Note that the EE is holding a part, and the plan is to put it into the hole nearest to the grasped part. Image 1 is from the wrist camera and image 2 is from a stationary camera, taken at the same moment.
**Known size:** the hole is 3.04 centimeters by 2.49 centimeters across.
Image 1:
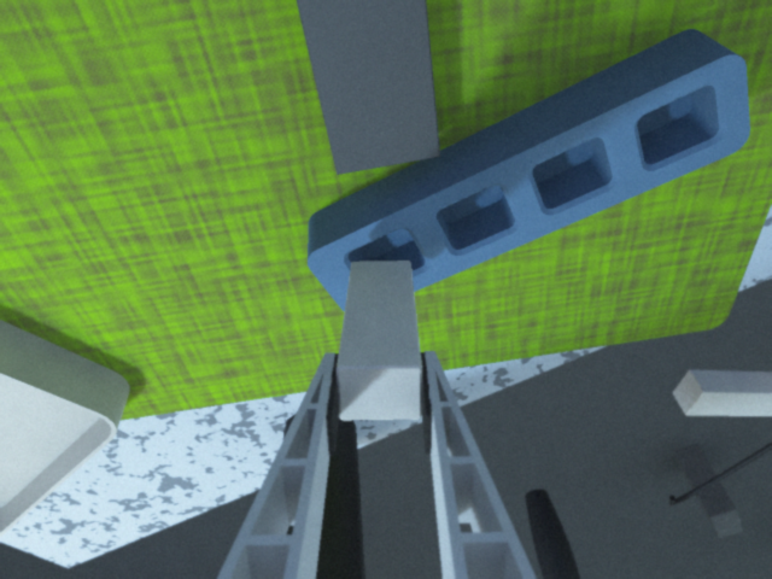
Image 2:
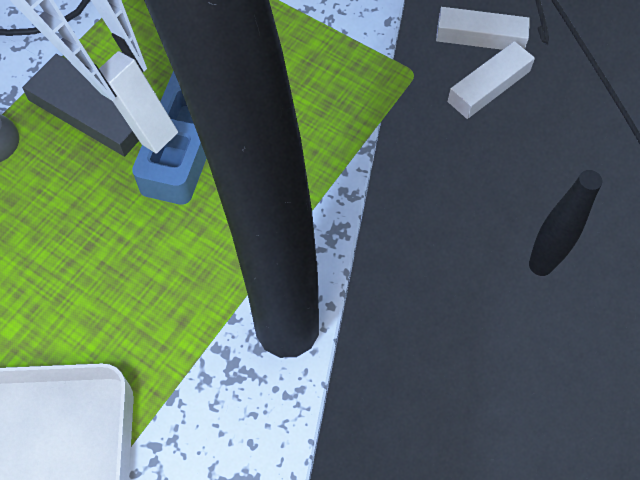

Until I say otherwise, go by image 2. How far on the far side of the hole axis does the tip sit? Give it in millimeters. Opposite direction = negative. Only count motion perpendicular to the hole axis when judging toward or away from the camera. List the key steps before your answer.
Image 2: tip at [160, 138], hole at [169, 148]
Image 1: tip at [381, 281], hole at [387, 261]
Let g be the gap along the axis, d the offset away from image 2's camera, and s the offset to the right in image 2
s ≈ -4.7 mm
In image 2 it looks 9.1 mm out along the axis: 0.57 g + 0.82 d + 0.01 s = 9.1
In image 1 it looks 8.1 mm out along the axis: 0.63 g - 0.62 d + 0.47 s = 8.1
Solving: g = 16.2 mm, d = -0.1 mm
Answer: -0.1
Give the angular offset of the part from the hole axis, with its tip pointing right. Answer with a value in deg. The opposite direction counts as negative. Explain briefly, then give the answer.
Tip at [160, 138]
50 mm back along its center line: [132, 95]
If it were straight, that would be at [149, 100]
The difference has a component of 14.4 px left
At about 1.37 px/mm, that's 14.4 / 1.37 = 10.5 mm
Its tail end leans asin(10.5 / 50) = 12° that way, so its tip points right
Answer: +12
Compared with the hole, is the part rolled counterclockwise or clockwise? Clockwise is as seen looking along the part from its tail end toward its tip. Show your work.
Across its tip, its midline runs from [149, 148] to [170, 128]
Matched to the hole, that would run from [154, 150] to [165, 126]
So it's rolled about 27° clockwise
Answer: clockwise
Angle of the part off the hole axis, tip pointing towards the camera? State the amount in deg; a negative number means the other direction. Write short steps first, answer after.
Tip at [160, 138]
50 mm back along its center line: [132, 95]
If it were straight, that would be at [149, 100]
The difference has a component of 10.1 px away from the camera
At about 1.09 px/mm, that's 10.1 / 1.09 = 9.3 mm
Its tail end leans asin(9.3 / 50) = 11° that way, so its tip points towards the camera
Answer: +11
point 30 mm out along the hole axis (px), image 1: [394, 306]
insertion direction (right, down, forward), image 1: [-0.09, -0.66, 0.75]
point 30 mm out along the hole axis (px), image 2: [163, 126]
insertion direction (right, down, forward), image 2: [-0.01, 0.45, 0.89]
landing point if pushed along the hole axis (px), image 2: [163, 149]
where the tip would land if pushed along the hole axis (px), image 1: [378, 258]
